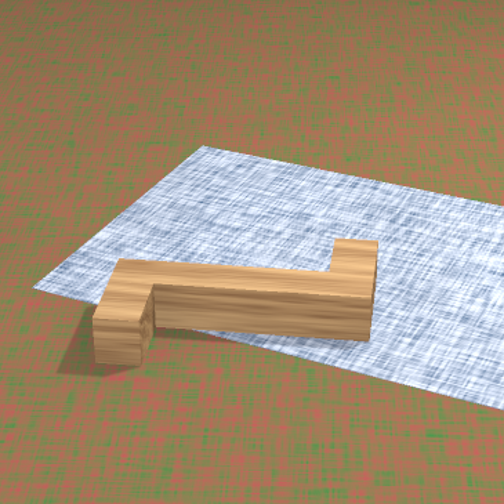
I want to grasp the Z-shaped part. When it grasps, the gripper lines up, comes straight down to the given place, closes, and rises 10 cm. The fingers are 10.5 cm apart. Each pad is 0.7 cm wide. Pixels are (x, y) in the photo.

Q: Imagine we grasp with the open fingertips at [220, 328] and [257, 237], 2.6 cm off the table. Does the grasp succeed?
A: Yes
